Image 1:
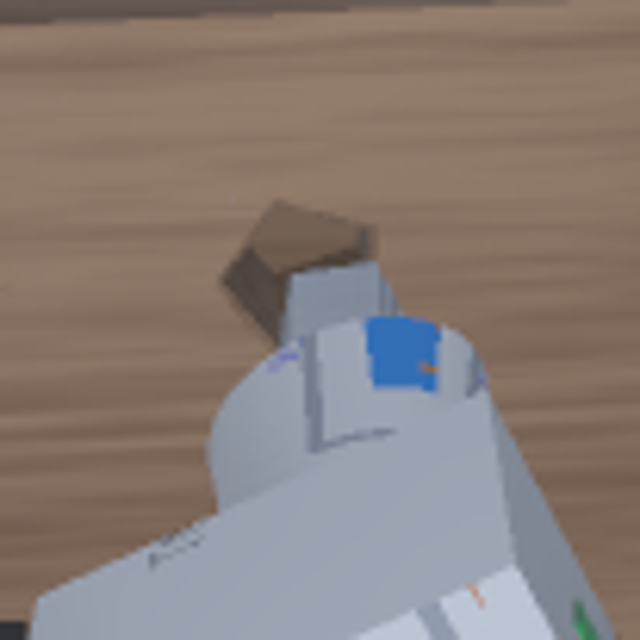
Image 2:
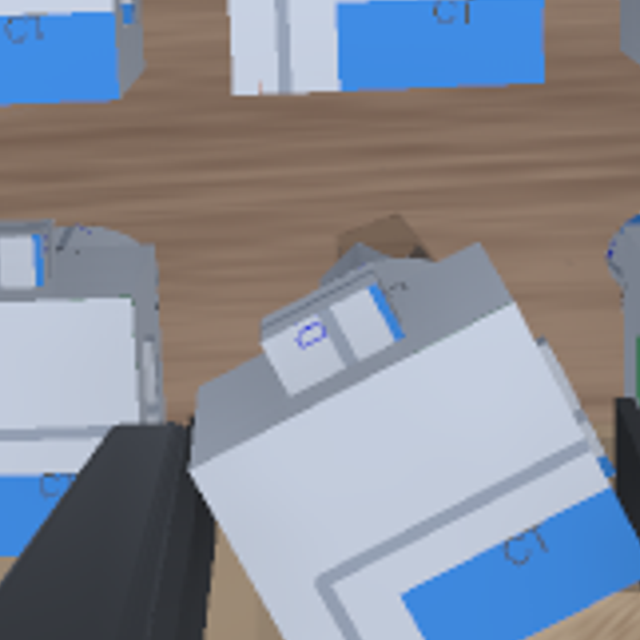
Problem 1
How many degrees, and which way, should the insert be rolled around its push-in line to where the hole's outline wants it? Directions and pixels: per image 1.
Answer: 25° clockwise.
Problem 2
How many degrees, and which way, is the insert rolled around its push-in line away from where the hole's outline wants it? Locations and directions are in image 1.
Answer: 25° counterclockwise.
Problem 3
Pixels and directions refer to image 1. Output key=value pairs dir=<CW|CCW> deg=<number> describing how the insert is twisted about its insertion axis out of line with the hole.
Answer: dir=CCW deg=25
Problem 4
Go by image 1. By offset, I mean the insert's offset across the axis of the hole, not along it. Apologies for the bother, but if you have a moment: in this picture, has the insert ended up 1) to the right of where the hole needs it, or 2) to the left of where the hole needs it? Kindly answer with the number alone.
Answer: 1
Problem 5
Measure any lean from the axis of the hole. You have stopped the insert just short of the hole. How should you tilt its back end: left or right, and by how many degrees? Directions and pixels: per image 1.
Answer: Right, 3°
